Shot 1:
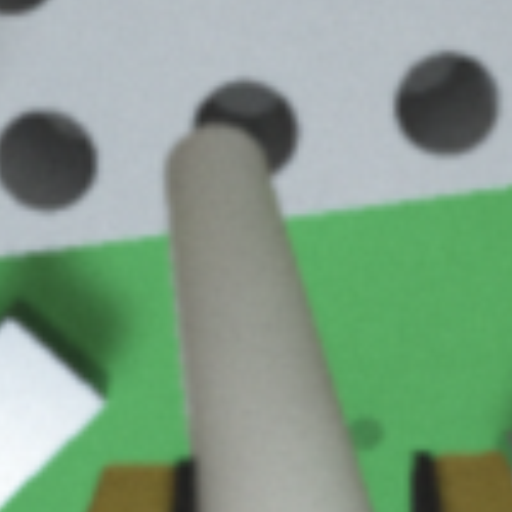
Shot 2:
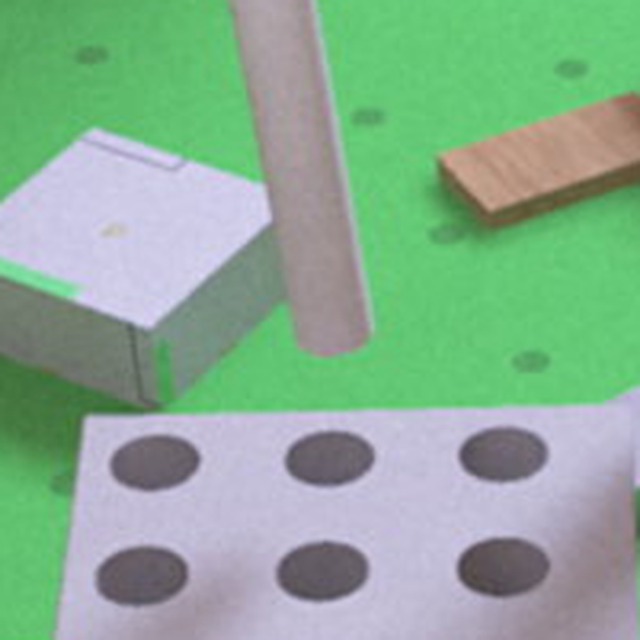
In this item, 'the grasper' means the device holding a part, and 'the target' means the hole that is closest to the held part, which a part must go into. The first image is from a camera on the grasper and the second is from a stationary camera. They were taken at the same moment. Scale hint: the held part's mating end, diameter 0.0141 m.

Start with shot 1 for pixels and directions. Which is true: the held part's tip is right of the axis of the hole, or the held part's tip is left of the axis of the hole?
left
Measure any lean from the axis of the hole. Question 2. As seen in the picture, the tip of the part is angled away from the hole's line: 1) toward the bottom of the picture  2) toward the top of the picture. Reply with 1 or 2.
2
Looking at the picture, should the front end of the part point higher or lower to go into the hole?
lower
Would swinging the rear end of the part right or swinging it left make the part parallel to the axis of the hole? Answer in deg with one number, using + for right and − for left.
-6
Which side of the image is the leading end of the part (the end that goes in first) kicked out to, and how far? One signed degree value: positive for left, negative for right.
6°
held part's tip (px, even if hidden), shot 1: (214, 172)
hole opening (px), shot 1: (244, 132)
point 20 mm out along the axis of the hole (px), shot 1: (243, 167)
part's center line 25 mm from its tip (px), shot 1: (230, 249)
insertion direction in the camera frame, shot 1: [-0.04, -0.26, 0.97]
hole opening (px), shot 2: (329, 458)
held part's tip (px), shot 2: (335, 338)
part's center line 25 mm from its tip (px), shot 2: (311, 211)
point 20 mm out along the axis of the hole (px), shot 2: (320, 369)
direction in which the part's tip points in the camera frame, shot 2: [0.08, 0.77, 0.64]
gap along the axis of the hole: 29 mm
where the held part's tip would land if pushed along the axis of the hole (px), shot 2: (348, 465)
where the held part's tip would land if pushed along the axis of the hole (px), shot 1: (220, 122)
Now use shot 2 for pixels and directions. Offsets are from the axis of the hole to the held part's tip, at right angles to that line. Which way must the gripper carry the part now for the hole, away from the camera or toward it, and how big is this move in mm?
Away from the camera, 3 mm.
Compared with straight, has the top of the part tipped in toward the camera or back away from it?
It has tipped 7 degrees back away from the camera.
